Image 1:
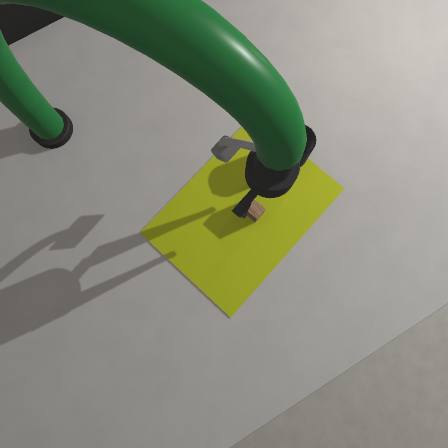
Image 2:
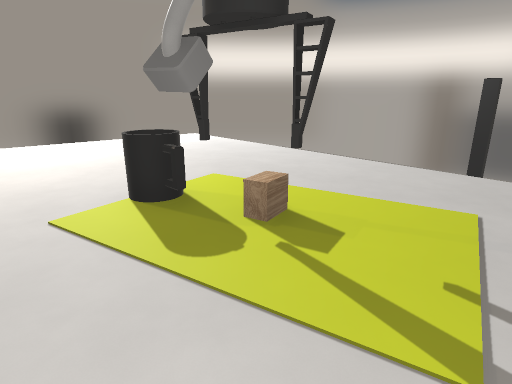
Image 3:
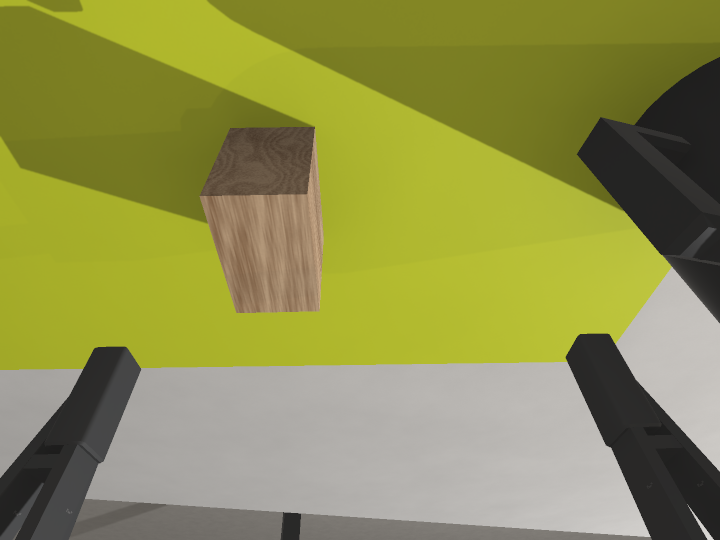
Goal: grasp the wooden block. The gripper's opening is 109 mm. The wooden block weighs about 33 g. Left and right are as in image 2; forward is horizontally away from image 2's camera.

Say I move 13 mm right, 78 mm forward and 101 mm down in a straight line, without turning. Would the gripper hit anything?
Yes
